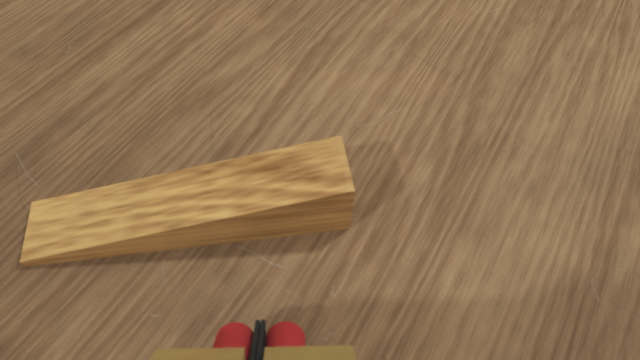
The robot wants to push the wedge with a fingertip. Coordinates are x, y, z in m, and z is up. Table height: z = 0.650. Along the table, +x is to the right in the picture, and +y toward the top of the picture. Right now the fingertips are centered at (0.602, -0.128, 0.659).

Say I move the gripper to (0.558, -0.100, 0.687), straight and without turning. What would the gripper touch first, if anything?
Nothing
